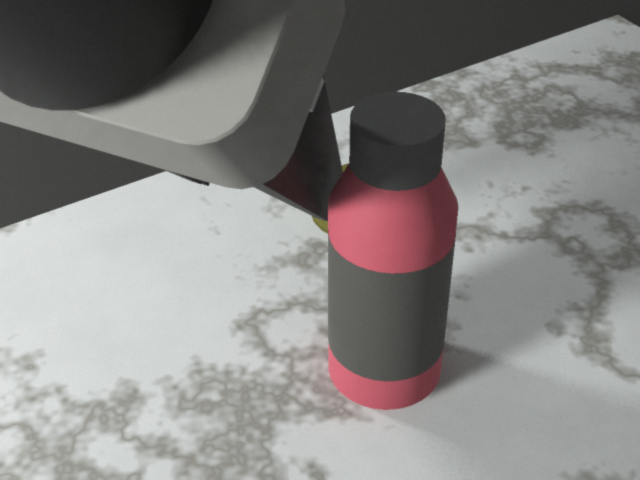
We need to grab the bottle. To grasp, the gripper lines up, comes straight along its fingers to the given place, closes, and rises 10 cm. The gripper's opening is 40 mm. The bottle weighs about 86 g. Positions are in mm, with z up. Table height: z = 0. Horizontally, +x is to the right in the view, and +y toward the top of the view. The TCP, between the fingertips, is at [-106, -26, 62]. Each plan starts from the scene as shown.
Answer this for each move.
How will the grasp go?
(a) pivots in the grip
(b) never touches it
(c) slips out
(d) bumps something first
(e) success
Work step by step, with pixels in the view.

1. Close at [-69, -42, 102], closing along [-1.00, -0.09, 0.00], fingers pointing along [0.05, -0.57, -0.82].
Open fingertips: [315, 113] and [444, 105]
Their height above the table: 102 mm
Way in: clear.
The fingers overlap it by 5 mm from their tips.
They meet a corner or a slope.
That's too steep for friction to hold.
Answer: c

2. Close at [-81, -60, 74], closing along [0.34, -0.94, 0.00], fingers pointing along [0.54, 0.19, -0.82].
Open fingertips: [321, 181] and [367, 258]
Their height above the table: 74 mm
Way in: clear.
The fingers overlap it by 9 mm from their tips.
They meet a corner or a slope.
That's too steep for friction to hold.
Answer: c

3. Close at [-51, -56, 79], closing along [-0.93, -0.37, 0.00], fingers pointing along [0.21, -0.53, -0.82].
Open fingertips: [380, 213] and [495, 182]
Their height above the table: 79 mm
Way in: a finger hits the bottle at [357, 106].
Answer: d

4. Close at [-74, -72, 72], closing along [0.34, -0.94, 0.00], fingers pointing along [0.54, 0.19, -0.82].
Open fingertips: [342, 208] and [391, 290]
Their height above the table: 72 mm
Way in: a finger hits the bottle at [343, 178].
Answer: d

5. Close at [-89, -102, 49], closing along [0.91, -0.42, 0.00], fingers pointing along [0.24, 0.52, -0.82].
Open fingertips: [257, 353] and [379, 396]
Their height above the table: 49 mm
Way in: clear.
Between the pads: nothing. They close 32 mm to the side of it.
Answer: b

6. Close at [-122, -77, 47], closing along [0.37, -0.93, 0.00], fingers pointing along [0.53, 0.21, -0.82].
Open fingertips: [193, 279] and [231, 363]
Their height above the table: 47 mm
Way in: clear.
Between the pads: nothing. They close 44 mm to the side of it.
Answer: b
